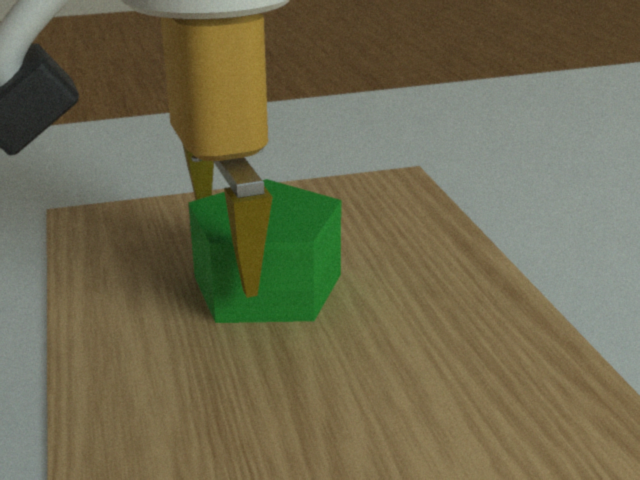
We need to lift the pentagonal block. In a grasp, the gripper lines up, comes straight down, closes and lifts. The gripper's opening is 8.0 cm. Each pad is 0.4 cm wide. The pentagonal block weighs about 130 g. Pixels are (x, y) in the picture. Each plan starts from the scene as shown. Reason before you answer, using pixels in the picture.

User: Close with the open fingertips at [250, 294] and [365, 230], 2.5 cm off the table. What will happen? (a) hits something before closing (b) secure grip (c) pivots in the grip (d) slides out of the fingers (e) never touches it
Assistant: Way in: clear.
The fingers overlap it by 1.6 cm from their tips.
They meet a corner or a slope.
That's too steep for friction to hold.
Answer: d

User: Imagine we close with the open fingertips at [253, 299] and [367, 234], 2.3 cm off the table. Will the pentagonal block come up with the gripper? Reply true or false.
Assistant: Way in: clear.
The fingers overlap it by 1.9 cm from their tips.
They meet a corner or a slope.
That's too steep for friction to hold.
Answer: false

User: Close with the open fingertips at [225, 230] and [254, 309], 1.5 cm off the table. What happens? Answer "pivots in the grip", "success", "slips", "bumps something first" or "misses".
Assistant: Way in: clear.
The fingers overlap it by 2.6 cm from their tips.
Width at the pads: 6.0 cm
Once gripped, the pads press on it about 20° from head-on.
Weight: about 130 g
Center of mass: [265, 250], 1.4 cm horizontally from the middle of where it's gripped
The pads can hold that.
Answer: success
